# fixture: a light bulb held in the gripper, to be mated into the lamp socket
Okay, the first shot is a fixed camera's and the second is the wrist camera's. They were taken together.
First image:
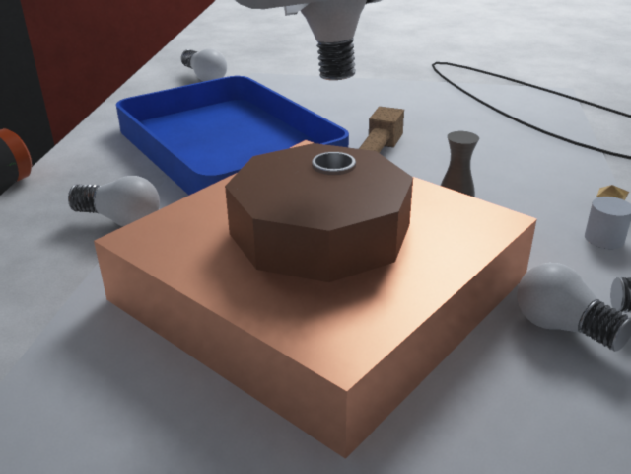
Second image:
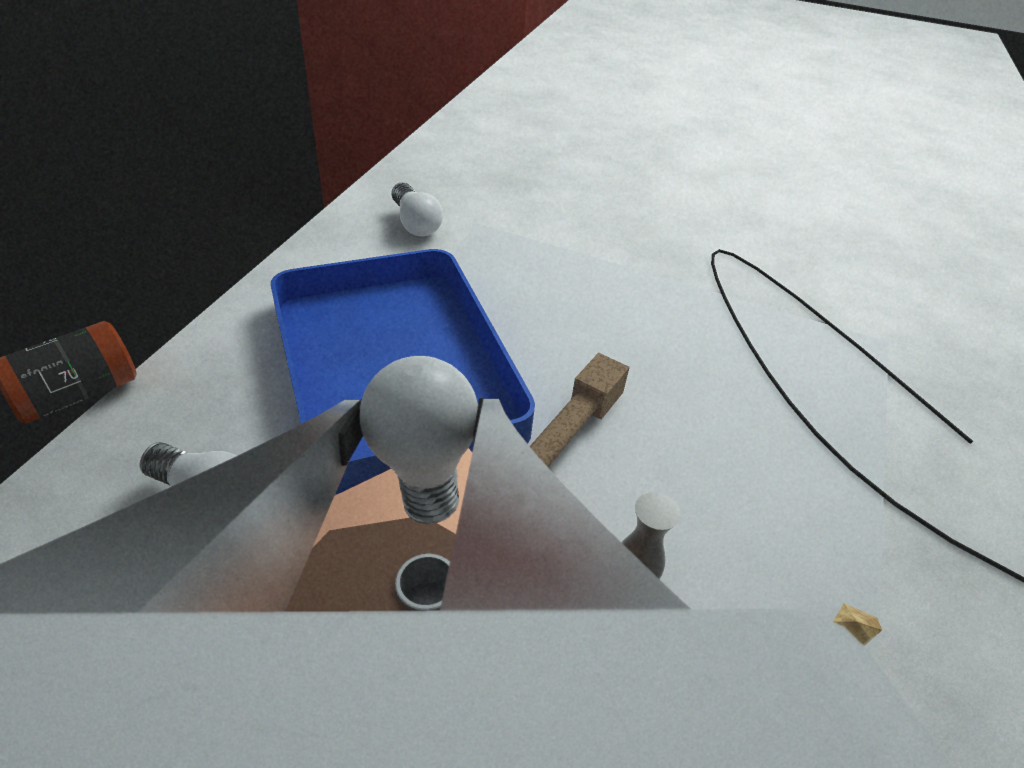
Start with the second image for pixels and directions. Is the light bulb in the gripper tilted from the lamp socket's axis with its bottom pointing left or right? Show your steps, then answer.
Bottom at (431, 502)
50 mm back along its center line: (414, 374)
If it were straight, that would be at (429, 380)
The difference has a component of 14.3 px left
At about 4.06 px/mm, that's 14.3 / 4.06 = 3.5 mm
Its top leans asin(3.5 / 50) = 4° that way, so its bottom points right
Answer: Right
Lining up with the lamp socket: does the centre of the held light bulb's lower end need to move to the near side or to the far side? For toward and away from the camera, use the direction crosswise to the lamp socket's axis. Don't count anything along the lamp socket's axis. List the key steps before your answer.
The second image: bottom at (431, 502), lamp socket at (427, 580)
The first image: bottom at (337, 75), lamp socket at (333, 160)
Let g be the gap along the axis, d the offset away from the second image's camera, and s the offset to the right in the second image
s ≈ 2.0 mm
In the second image it looks 22.2 mm out along the axis: 0.51 g + 0.86 d - 0.01 s = 22.2
In the first image it looks 38.6 mm out along the axis: 0.9 g + 0.4 d + 0.15 s = 38.6
Solving: g = 42.2 mm, d = 0.8 mm
Answer: Near side
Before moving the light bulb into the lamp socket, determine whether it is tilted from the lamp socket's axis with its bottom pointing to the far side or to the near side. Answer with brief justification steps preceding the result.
If it were straight, the light bulb would be seen about 37° from end-on
It's seen about 39° from end-on
Its top leans 39 - 37 = 2° to the far side, so its bottom points to the near side
Answer: Near side
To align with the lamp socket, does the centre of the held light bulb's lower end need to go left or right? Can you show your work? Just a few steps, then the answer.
Bottom at (431, 502), lamp socket at (427, 580)
Gap along the axis ≈ 42.0 mm
Pushed straight in, it lands at (433, 577)
Its miss has a component of 6.0 px right
Scale that way ≈ 2.98 px/mm
Offset = 6.0 / 2.98 = 2.0 mm
Answer: Left
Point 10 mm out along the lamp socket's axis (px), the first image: (333, 141)
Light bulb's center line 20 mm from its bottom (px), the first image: (334, 30)
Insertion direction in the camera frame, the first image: [0.01, 0.85, 0.53]
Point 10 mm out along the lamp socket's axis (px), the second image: (426, 564)
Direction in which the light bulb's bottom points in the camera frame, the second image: [0.00, 0.75, 0.66]
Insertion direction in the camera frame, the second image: [-0.07, 0.72, 0.69]
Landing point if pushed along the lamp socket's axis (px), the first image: (337, 159)
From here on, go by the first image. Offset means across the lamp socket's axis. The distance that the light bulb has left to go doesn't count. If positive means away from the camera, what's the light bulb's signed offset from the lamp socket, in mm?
+1.6 mm
